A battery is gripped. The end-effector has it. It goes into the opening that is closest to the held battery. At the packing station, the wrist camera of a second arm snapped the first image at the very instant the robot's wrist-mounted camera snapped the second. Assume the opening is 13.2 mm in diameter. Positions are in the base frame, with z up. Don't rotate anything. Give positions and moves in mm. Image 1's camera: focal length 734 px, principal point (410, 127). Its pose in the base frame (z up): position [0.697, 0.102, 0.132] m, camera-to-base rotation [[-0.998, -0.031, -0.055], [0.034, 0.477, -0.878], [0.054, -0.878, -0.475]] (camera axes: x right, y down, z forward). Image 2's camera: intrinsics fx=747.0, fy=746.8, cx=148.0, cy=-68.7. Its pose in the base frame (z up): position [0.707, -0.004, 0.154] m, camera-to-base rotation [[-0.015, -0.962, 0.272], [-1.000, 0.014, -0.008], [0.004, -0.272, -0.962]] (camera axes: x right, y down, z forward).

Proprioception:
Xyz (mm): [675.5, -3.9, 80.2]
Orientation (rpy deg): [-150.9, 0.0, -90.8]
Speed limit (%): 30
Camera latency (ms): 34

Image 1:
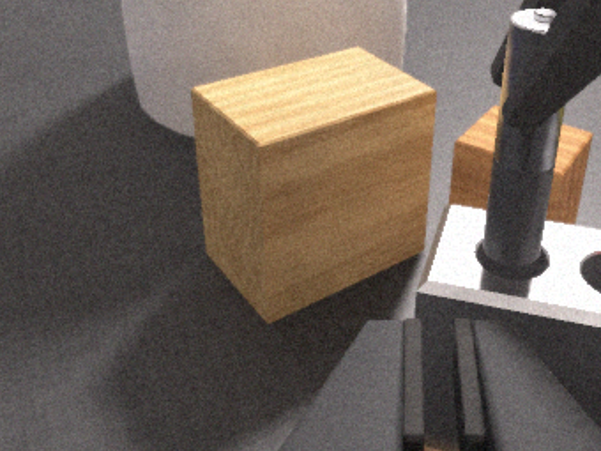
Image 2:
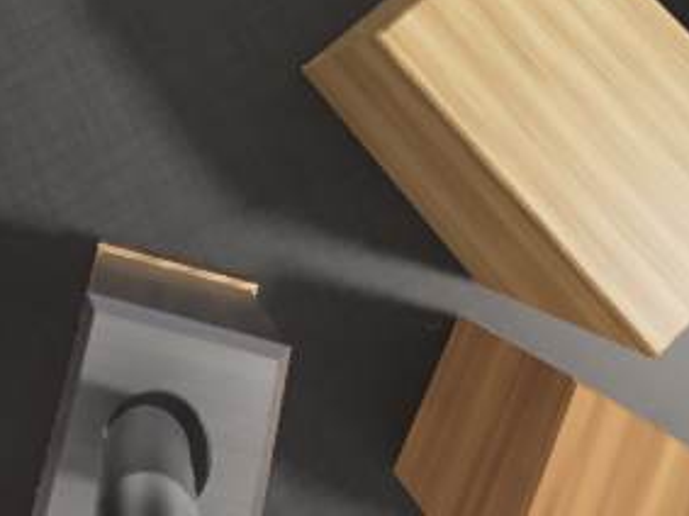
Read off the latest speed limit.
30%
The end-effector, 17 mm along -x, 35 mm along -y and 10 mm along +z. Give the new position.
[658.5, -38.9, 90.2]
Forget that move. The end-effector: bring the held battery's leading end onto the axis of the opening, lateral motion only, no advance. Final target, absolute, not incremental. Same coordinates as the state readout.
[674.8, -5.0, 80.2]
